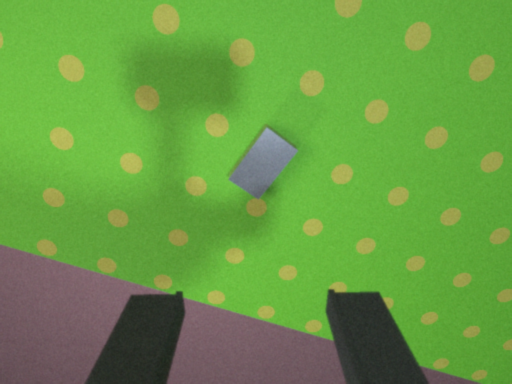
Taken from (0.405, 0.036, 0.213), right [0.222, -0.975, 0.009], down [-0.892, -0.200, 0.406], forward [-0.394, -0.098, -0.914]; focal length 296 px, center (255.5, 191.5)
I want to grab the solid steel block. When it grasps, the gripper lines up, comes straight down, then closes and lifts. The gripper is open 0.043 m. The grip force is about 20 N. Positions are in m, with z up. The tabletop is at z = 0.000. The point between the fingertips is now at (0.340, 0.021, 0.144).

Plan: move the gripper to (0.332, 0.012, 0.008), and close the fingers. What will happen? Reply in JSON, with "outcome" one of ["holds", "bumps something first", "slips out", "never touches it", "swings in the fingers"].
{"outcome": "bumps something first"}

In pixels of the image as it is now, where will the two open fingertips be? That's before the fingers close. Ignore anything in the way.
(233, 173) and (292, 172)

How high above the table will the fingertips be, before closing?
0.008 m

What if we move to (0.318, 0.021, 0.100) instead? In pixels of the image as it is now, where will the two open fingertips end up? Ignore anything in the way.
(198, 265) and (289, 264)

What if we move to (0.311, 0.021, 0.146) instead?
(172, 370) and (300, 369)

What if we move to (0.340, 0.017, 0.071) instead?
(219, 199) and (300, 198)

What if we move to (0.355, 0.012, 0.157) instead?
(217, 298) and (391, 296)
